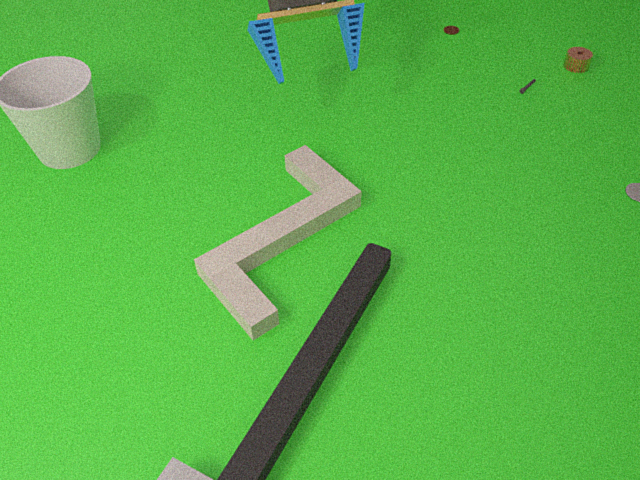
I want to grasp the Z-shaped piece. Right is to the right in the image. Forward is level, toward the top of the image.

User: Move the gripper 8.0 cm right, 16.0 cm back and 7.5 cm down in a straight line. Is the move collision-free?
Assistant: No.
